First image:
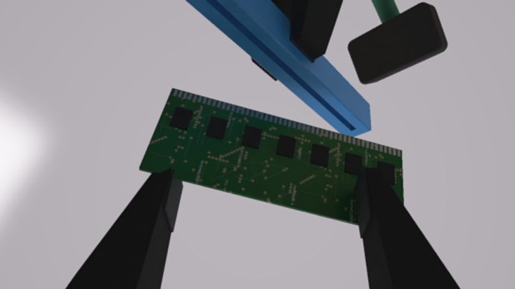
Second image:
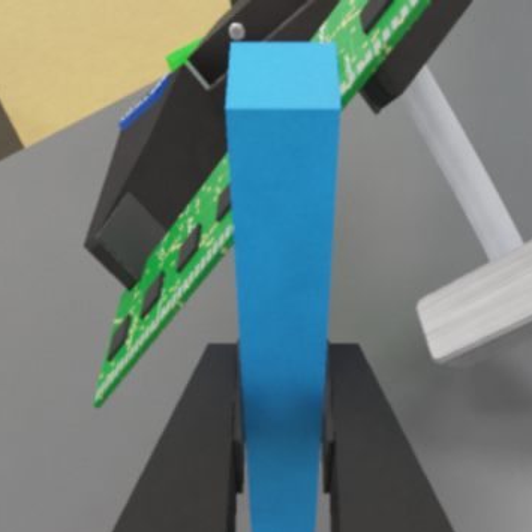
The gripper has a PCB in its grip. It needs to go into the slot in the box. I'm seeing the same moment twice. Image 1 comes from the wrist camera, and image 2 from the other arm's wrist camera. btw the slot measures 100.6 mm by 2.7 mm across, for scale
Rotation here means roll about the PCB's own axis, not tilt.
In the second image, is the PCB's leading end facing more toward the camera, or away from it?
Toward
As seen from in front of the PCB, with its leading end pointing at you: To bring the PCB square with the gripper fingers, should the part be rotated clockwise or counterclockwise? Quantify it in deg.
11.8° clockwise
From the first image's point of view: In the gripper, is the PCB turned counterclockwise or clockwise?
Clockwise
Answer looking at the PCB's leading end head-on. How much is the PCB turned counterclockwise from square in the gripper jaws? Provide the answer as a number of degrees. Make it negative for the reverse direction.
11.8
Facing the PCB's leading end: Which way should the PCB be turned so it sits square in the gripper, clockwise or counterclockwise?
Clockwise
